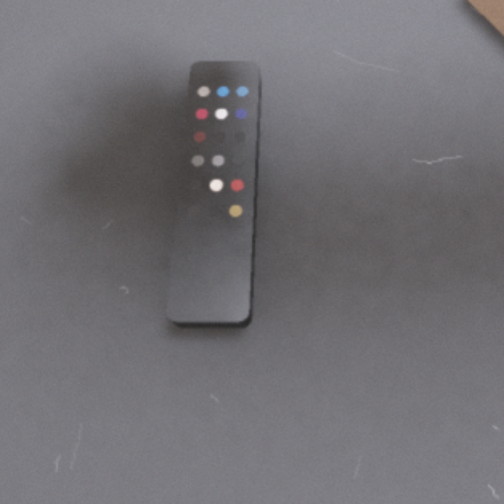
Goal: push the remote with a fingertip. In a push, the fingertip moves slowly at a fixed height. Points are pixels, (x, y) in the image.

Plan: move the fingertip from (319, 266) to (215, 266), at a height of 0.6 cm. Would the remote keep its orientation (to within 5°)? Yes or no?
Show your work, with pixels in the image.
In the image, it goes mostly left.
The center of mass is at (219, 185).
The push's line passes below the center of mass.
Pushing left, below the center of mass, turns it clockwise.
Answer: No
